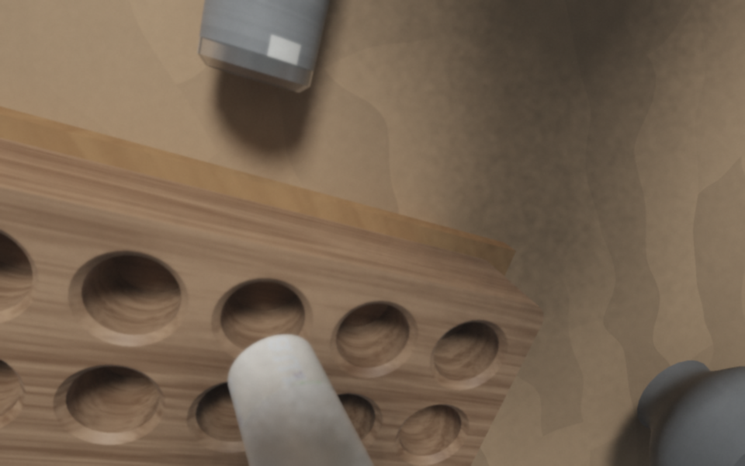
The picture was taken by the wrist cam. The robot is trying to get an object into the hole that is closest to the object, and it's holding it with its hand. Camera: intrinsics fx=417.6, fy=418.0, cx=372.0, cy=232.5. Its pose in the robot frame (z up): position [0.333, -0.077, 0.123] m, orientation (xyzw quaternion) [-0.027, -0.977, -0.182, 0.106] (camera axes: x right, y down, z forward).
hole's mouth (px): [263, 322]
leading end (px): [272, 368]
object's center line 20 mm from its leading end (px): [303, 448]
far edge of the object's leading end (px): [270, 399]
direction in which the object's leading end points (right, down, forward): [-0.46, -0.45, 0.77]
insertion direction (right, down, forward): [-0.22, -0.35, 0.91]
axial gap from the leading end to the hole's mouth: 10.1 mm
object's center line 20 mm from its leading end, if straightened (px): [272, 445]
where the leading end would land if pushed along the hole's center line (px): [272, 340]
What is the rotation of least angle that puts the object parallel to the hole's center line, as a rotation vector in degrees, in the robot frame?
[9, 15, 0]
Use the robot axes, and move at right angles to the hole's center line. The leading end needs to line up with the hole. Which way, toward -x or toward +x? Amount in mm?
+x, 1.5 mm
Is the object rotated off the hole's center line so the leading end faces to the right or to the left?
left
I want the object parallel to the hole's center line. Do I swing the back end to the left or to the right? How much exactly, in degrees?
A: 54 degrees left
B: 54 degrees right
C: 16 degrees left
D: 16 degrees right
C
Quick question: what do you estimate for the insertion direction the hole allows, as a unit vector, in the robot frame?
[0.00, 0.00, -1.00]
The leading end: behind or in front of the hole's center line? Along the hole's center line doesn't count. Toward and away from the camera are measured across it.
behind
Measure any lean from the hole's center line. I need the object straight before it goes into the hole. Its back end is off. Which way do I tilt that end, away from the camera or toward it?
Toward the camera.
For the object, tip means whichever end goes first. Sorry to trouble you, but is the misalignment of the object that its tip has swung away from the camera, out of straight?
No
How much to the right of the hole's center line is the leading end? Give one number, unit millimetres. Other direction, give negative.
+2.1
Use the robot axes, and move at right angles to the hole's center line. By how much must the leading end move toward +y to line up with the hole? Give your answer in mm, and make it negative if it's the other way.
-5.2
